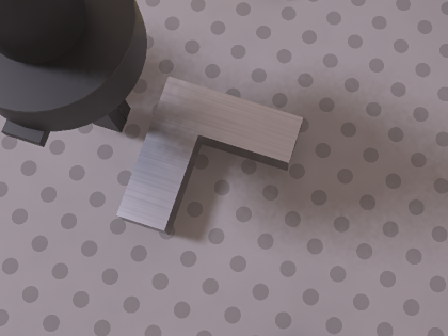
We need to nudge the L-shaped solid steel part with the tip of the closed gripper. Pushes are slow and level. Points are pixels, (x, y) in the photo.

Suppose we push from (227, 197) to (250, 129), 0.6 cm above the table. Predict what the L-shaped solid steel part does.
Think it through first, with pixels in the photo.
In the photo, it goes mostly up.
The center of mass is at (201, 146).
The push's line passes right of the center of mass.
Pushing up, right of the center of mass, turns it counterclockwise.
Answer: It slides, and turns counterclockwise by about 20° (seen from above).
